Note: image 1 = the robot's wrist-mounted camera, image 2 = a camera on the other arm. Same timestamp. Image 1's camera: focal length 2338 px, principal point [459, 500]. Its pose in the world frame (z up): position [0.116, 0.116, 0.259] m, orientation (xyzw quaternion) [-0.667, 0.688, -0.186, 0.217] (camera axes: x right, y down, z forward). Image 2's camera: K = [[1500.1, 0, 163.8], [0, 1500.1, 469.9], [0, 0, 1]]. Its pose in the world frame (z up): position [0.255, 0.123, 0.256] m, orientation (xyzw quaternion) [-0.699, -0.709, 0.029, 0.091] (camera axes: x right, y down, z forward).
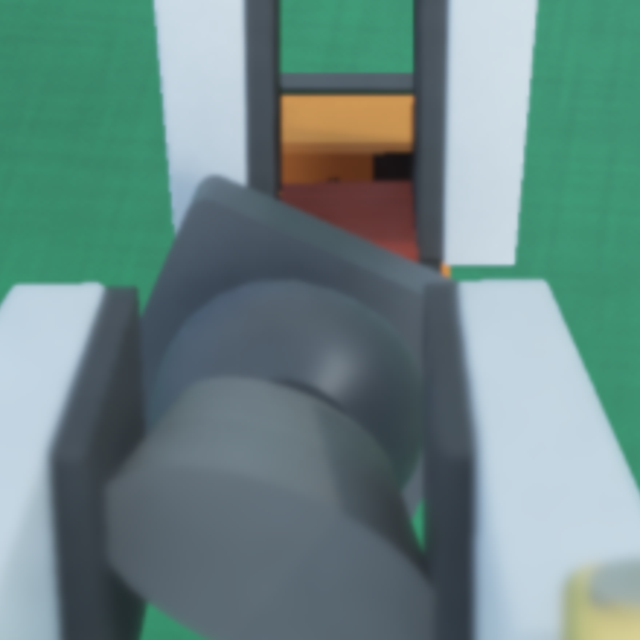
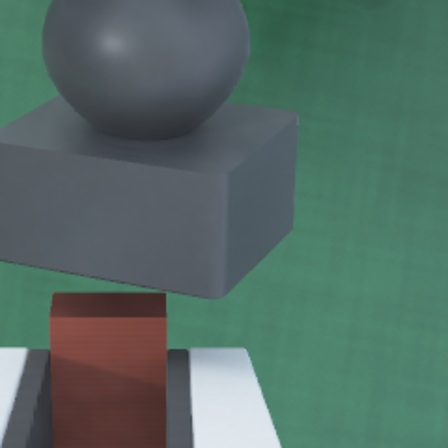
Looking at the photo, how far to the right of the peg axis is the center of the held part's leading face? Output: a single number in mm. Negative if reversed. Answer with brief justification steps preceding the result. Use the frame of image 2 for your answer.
Leading end at [146, 243], peg at [108, 304]
Gap along the axis ≈ 4.9 mm
Pushed straight on, it lands at [146, 297]
Its miss has a component of 38.2 px to the right
Scale that way ≈ 11.34 px/mm
Offset = 38.2 / 11.34 = 3.4 mm
=> +3.4
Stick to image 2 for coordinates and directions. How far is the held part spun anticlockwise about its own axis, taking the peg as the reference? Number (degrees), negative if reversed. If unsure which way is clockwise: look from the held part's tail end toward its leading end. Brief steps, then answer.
Across its leading end, its midline runs from [38, 225] to [261, 263]
Matched to the peg, that would run from [23, 244] to [269, 243]
So it's rolled about 25° clockwise
=> -25
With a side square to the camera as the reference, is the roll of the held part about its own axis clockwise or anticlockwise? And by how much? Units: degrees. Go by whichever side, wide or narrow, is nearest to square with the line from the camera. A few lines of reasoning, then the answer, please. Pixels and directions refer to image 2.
Across its leading end, its midline runs from [38, 225] to [261, 263]
Square to the camera, that would run from [23, 244] to [269, 243]
So it's rolled about 25° clockwise
=> Clockwise, 25 deg
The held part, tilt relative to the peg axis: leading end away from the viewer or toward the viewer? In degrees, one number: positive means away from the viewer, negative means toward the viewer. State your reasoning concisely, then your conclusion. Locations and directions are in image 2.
If it were straight, the held part would be seen about 73° from end-on
It's seen about 68° from end-on
Its tail end leans 73 - 68 = 5° toward the viewer, so its leading end points away from the viewer
=> +5
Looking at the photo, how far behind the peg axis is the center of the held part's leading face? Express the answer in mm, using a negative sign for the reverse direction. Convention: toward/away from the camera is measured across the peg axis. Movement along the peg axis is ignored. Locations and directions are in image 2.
+1.9
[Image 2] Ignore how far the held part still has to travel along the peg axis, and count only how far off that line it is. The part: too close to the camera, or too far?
Too far
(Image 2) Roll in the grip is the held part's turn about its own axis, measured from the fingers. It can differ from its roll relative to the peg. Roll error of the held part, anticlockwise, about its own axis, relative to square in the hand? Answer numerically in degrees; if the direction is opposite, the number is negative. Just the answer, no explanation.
-25
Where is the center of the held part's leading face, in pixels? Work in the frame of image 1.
[297, 350]
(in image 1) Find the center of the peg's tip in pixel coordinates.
[346, 302]
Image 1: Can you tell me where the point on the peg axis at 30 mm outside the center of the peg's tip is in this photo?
[343, 451]
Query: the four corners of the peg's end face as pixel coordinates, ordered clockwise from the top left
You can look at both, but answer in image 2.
[53, 292], [165, 292], [166, 317], [48, 317]
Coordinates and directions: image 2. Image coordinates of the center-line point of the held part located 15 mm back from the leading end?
[145, 72]
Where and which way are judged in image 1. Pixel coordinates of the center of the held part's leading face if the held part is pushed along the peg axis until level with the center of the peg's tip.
[299, 328]
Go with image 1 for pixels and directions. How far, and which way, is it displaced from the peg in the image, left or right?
3.2 mm left
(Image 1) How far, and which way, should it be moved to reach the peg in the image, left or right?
3.2 mm right
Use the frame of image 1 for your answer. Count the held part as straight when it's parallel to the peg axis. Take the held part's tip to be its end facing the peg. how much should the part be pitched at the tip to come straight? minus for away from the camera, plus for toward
+5°
